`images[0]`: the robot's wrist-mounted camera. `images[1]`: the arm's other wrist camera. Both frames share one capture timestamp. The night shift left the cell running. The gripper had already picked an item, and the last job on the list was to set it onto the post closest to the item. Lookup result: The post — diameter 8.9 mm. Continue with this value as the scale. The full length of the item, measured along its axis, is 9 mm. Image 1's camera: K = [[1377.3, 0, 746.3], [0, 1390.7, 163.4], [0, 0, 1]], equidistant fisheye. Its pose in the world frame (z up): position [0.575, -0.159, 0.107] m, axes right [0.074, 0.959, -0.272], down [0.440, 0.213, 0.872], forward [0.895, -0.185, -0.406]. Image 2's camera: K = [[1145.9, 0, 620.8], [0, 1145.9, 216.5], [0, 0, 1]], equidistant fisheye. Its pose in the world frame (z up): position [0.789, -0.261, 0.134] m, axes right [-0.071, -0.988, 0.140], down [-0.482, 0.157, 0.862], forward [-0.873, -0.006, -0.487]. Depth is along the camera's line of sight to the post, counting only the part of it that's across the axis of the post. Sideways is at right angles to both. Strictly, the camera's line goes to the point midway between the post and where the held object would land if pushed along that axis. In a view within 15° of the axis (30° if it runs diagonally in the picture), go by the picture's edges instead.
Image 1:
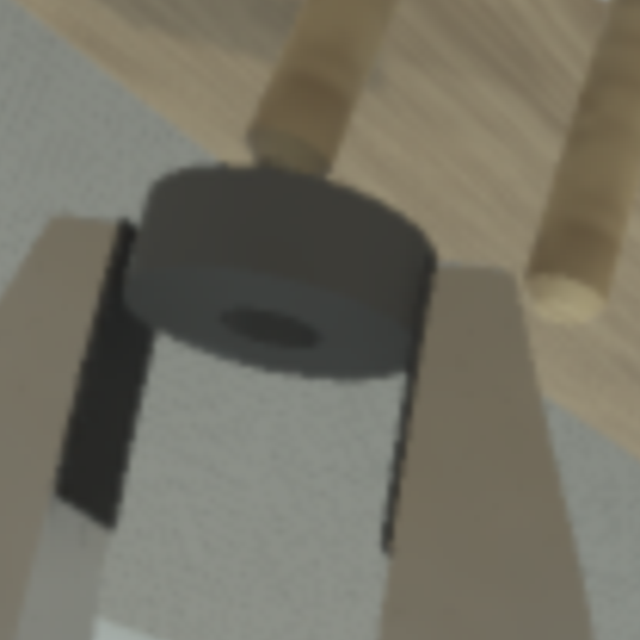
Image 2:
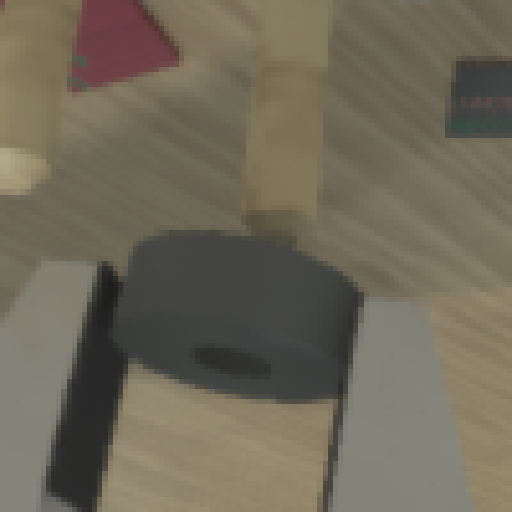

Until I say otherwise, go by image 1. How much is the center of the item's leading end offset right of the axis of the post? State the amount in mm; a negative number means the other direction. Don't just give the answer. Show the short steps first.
Leading end at (291, 232), post at (280, 171)
Gap along the axis ≈ 5.4 mm
Pushed straight on, it lands at (311, 181)
Its miss has a component of 31.9 px right
Scale that way ≈ 10.72 px/mm
Offset = 31.9 / 10.72 = 3.0 mm
Answer: 3.0
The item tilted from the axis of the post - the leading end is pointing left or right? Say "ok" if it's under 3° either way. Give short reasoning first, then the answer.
Leading end at (291, 232)
10 mm back along its center line: (269, 336)
If it were straight, that would be at (253, 331)
The difference has a component of 16.4 px right
At about 11.3 px/mm, that's 16.4 / 11.3 = 1.5 mm
Its rear end leans asin(1.5 / 10) = 9° that way, so its leading end points left
Answer: Left
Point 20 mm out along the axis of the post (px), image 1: (204, 368)
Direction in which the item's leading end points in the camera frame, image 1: [0.07, -0.89, 0.46]
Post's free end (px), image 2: (277, 240)
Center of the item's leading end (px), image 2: (247, 284)
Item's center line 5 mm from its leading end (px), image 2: (239, 326)
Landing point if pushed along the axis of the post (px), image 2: (250, 239)
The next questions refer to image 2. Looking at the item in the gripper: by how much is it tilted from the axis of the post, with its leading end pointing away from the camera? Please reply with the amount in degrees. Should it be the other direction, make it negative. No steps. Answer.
1
